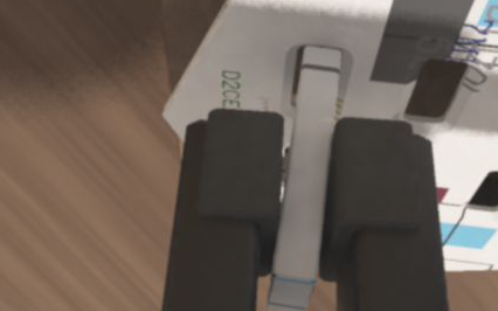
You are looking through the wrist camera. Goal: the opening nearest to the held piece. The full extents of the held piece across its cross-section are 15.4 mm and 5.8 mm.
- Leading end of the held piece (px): (317, 76)
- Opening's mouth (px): (314, 86)
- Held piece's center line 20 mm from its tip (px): (304, 182)
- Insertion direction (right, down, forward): [0.13, -0.85, 0.51]
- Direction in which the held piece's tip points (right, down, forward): [0.16, -0.87, 0.47]

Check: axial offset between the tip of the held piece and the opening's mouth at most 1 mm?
Yes
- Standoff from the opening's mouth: 1 mm

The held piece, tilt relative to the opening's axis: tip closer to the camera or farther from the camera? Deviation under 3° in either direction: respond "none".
none

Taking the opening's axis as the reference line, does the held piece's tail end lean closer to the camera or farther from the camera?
Farther

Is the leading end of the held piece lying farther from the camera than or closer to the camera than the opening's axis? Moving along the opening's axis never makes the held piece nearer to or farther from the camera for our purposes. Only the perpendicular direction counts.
Closer

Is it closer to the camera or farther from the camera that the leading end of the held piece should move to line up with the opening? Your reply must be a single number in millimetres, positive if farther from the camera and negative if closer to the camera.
3

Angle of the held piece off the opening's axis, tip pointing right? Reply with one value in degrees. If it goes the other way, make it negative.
2.1

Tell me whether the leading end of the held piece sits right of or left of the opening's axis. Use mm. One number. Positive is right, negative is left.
0

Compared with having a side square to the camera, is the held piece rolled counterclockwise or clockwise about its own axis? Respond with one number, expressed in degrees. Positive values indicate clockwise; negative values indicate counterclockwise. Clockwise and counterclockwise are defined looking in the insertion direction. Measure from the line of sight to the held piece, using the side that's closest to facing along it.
2.4
